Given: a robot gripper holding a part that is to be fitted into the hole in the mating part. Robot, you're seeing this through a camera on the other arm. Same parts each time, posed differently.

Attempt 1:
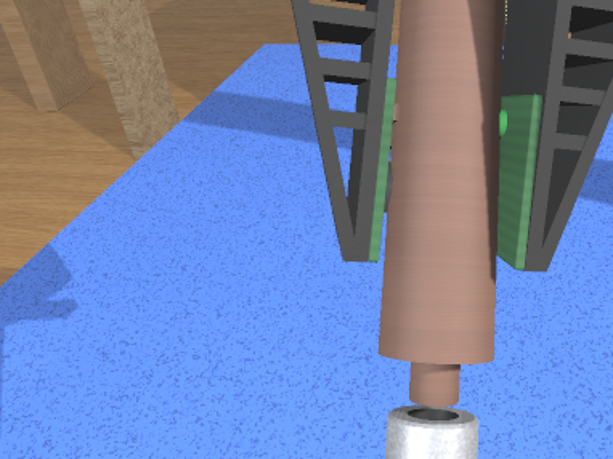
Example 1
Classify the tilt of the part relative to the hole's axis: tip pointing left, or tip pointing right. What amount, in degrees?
0°

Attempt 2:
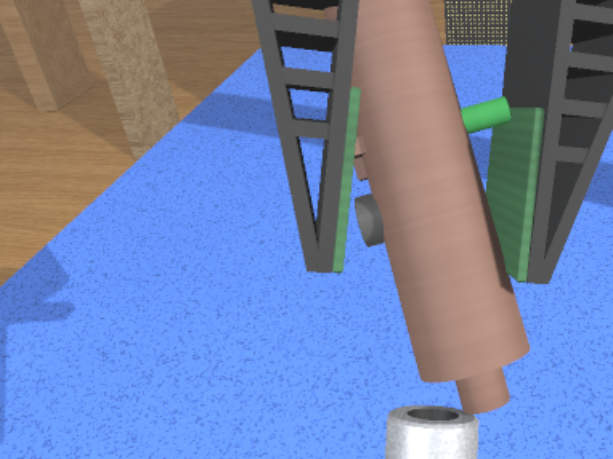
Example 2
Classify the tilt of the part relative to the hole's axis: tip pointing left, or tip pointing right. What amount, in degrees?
right, 18°

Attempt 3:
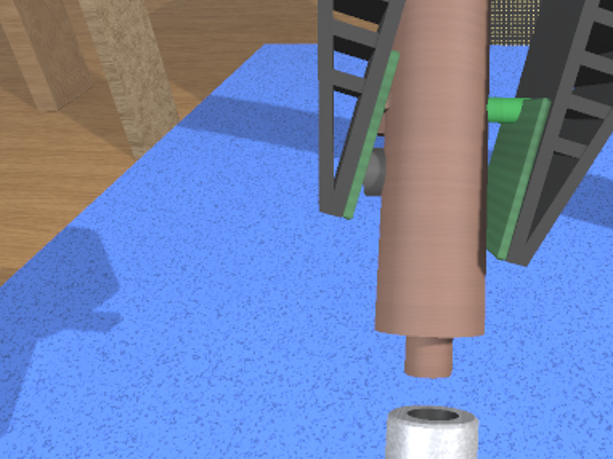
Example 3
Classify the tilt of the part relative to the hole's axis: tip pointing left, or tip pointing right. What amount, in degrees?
right, 1°

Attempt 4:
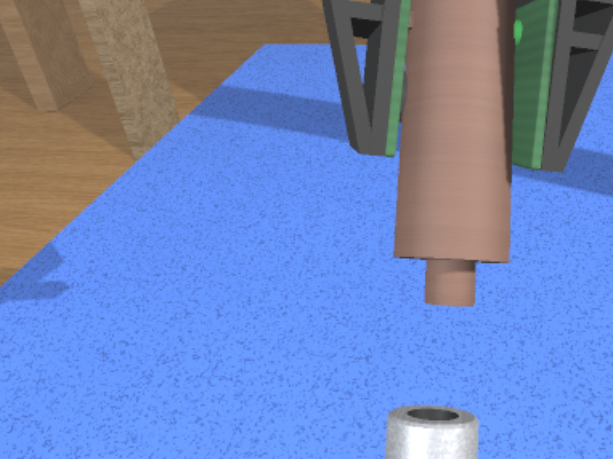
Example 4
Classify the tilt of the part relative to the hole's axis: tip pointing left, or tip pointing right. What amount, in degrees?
0°

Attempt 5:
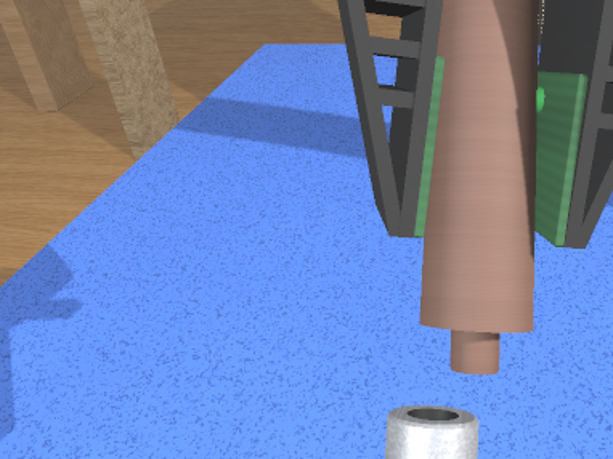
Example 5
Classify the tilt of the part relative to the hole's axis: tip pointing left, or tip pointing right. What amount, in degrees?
0°

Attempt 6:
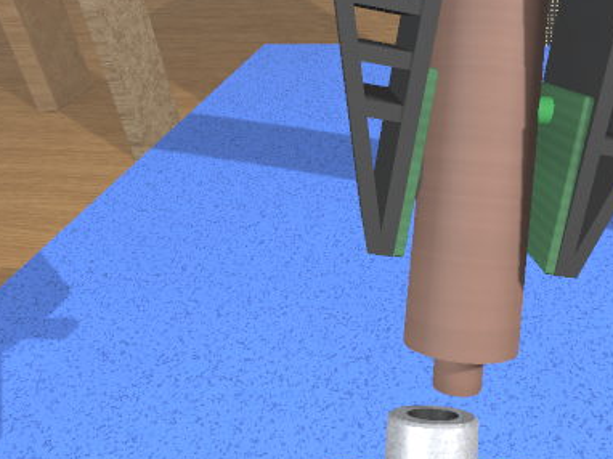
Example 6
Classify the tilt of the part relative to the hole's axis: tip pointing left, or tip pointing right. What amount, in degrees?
left, 3°

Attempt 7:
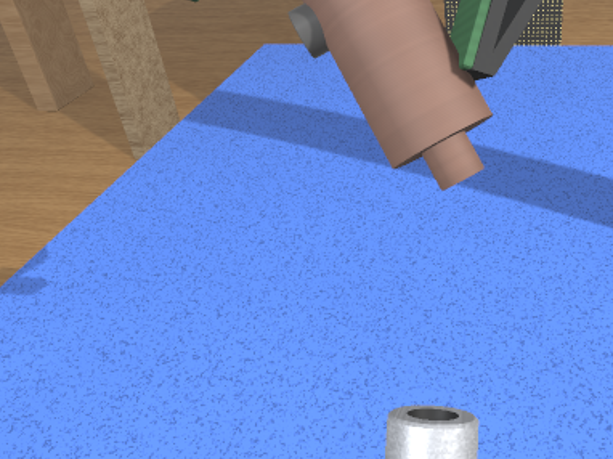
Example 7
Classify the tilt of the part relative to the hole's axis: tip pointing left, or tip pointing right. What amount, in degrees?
right, 31°
